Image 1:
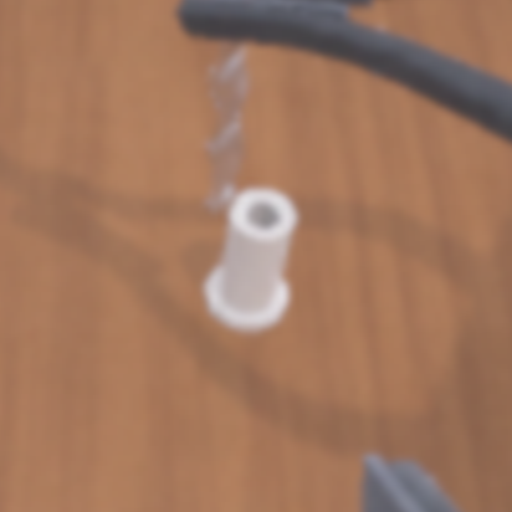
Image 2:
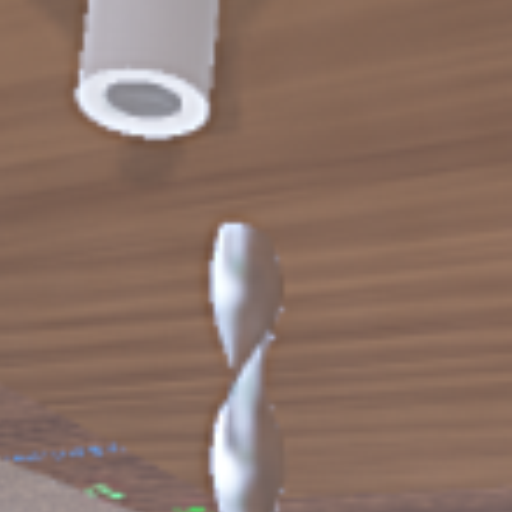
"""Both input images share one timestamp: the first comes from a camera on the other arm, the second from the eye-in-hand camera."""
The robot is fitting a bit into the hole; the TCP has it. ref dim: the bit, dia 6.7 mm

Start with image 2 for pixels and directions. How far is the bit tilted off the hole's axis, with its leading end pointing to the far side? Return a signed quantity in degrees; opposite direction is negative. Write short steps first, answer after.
If it were straight, the bit would be seen about 65° from end-on
It's seen about 68° from end-on
Its tail end leans 68 - 65 = 3° to the far side, so its leading end points to the near side
Answer: -3
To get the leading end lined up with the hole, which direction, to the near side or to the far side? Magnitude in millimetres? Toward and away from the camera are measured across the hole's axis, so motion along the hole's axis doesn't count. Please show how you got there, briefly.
Image 2: leading end at [247, 234], hole at [142, 104]
Image 1: leading end at [220, 204], hole at [263, 214]
Let g be the gap along the axis, d the offset away from image 2's camera, and s the offset to the right in image 2
s ≈ 10.6 mm
In image 2 it looks 10.1 mm out along the axis: 0.87 g + 0.49 d - 0.02 s = 10.1
In image 1 it looks -7.8 mm across the axis (right is positive): -0.94 d - 0.34 s = -7.8
Solving: g = 9.3 mm, d = 4.5 mm
Answer: near side, 4.5 mm
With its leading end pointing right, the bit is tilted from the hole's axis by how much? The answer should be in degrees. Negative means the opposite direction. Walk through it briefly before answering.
Leading end at [247, 234]
20 mm back along its center line: [249, 446]
If it were straight, that would be at [228, 443]
The difference has a component of 21.4 px right
At about 11.26 px/mm, that's 21.4 / 11.26 = 1.9 mm
Its tail end leans asin(1.9 / 20) = 5° that way, so its leading end points left
Answer: -5
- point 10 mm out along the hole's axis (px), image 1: [270, 177]
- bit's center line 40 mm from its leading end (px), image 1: [229, 48]
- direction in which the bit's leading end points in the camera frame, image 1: [0.05, 0.62, 0.78]
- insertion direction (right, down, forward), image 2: [0.08, -0.97, 0.24]
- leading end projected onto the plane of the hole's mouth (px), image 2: [255, 142]
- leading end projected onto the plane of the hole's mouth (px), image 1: [214, 238]
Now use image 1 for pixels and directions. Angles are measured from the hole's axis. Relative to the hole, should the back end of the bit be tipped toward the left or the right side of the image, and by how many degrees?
Toward the right side, 4 degrees
